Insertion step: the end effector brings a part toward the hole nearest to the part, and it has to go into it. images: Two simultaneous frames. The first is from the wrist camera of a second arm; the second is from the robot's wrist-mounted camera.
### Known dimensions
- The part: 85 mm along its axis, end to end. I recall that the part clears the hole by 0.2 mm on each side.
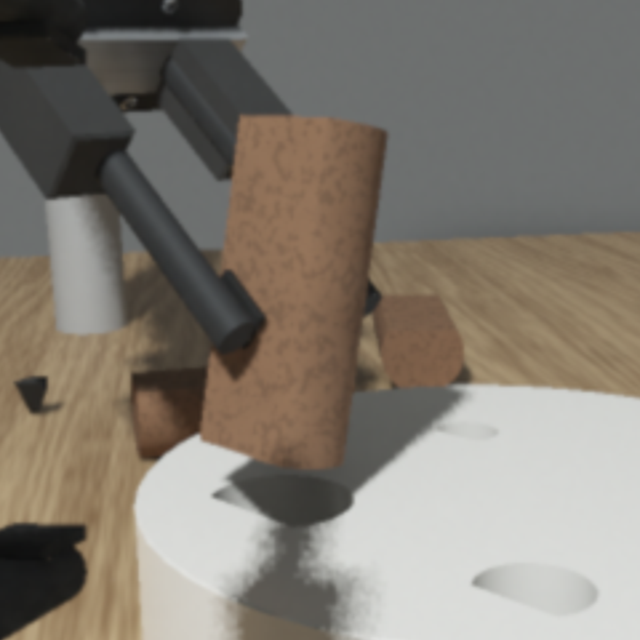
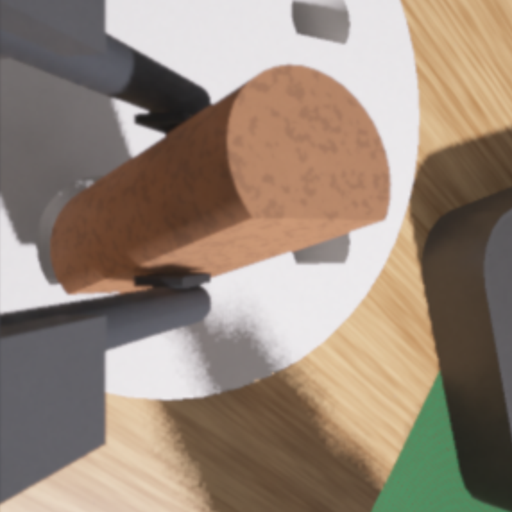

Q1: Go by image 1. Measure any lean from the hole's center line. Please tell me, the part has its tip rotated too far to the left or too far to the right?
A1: Too far to the left.

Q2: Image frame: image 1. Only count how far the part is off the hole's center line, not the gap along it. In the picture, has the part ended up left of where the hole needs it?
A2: Yes

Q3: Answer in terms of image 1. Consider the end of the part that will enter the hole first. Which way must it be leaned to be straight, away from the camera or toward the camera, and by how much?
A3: Away from the camera, 8°

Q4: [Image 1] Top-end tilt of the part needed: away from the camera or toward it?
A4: The top end needs tilting 8° toward the camera.

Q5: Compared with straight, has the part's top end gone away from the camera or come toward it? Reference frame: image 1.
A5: Away
